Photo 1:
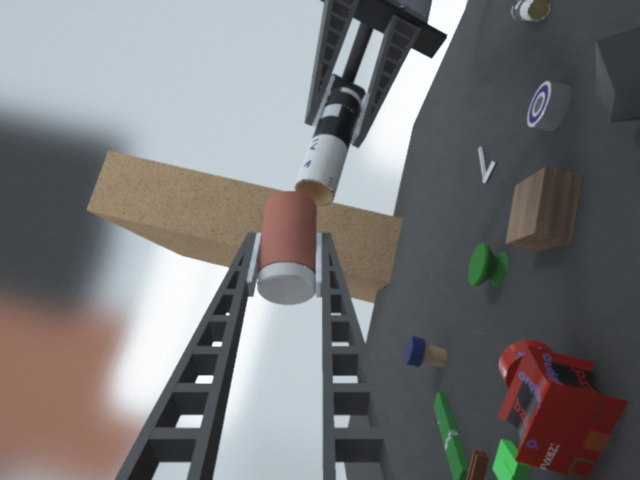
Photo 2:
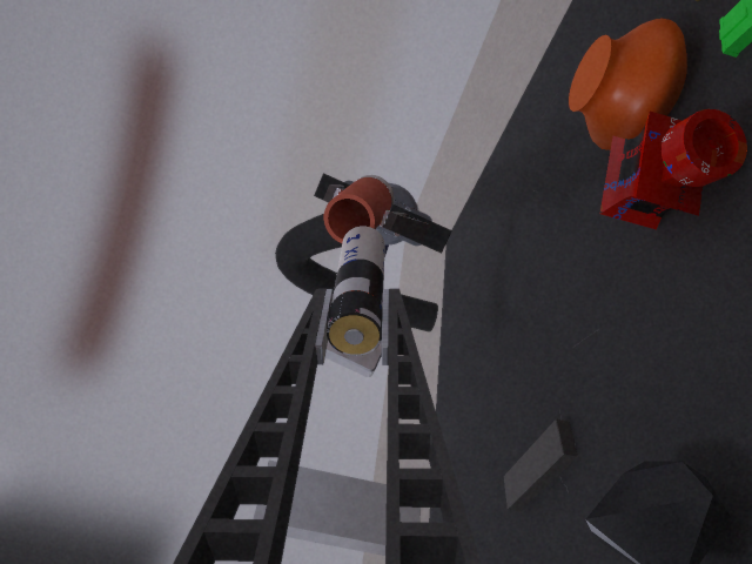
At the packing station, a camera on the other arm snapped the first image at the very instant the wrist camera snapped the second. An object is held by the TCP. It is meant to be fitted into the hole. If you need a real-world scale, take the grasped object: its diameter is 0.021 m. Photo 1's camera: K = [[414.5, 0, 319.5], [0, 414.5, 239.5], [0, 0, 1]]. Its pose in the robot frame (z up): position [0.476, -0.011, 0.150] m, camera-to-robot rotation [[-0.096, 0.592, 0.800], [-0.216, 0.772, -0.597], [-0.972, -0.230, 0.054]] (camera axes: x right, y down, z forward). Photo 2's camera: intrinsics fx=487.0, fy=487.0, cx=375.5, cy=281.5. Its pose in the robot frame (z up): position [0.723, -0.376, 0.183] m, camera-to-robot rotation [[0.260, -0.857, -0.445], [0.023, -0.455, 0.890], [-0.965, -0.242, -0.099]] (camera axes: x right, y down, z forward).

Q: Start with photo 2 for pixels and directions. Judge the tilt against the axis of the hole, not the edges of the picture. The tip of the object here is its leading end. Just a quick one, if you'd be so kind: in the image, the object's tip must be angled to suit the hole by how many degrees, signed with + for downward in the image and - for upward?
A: +10°

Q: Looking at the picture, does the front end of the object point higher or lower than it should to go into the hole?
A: higher

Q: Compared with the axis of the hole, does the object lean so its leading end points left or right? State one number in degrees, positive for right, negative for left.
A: -12

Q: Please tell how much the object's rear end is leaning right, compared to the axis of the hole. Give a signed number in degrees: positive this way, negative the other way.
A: 12

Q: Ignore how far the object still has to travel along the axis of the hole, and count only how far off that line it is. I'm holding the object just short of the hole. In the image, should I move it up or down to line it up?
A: up

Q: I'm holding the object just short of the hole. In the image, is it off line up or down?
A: down
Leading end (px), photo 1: (314, 193)
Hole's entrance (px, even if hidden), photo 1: (291, 208)
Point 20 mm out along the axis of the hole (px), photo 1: (292, 180)
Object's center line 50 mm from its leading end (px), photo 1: (336, 125)
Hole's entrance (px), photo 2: (348, 220)
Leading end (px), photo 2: (363, 244)
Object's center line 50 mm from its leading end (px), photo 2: (357, 304)
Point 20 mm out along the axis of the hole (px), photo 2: (336, 232)
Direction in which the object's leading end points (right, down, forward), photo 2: [0.03, -0.55, 0.83]
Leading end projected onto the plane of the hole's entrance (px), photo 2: (365, 242)
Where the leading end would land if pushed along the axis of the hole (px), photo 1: (314, 199)
